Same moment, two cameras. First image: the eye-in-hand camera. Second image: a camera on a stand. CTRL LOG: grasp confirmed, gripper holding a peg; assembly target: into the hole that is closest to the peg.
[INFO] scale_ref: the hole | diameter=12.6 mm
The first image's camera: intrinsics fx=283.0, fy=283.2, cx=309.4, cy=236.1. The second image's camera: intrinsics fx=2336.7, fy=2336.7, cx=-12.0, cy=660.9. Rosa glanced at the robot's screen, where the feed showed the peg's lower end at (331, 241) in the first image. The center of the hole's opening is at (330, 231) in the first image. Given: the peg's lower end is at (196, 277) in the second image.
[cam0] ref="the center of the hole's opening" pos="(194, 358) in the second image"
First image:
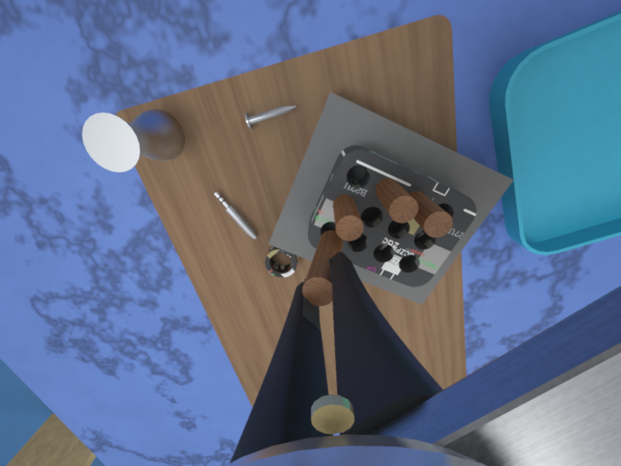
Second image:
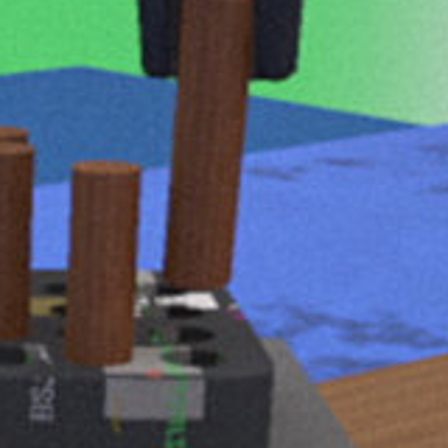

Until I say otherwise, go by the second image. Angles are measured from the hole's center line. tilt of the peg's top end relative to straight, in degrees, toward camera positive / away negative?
+8°

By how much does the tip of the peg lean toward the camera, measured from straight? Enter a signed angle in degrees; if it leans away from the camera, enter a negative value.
-8°

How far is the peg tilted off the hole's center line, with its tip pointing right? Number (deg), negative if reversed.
-1

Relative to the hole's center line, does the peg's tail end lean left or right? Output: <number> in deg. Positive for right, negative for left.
1

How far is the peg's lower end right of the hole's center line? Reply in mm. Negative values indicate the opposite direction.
-0.5

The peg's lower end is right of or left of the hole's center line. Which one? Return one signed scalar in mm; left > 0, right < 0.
0.5
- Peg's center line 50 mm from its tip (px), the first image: (318, 291)
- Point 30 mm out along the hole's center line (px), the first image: (332, 255)
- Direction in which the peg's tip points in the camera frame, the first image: [0.16, -0.36, 0.92]
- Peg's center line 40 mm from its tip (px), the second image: (215, 52)
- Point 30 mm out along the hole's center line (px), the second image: (204, 191)
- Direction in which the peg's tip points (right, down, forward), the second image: [-0.04, 0.86, 0.50]
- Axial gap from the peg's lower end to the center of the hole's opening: 14.8 mm
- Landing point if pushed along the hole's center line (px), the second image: (191, 359)
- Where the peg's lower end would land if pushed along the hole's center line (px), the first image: (330, 230)

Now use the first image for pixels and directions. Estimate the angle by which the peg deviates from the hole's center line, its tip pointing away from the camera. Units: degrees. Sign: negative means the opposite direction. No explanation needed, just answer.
4

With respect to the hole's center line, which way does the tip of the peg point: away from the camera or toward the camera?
Away
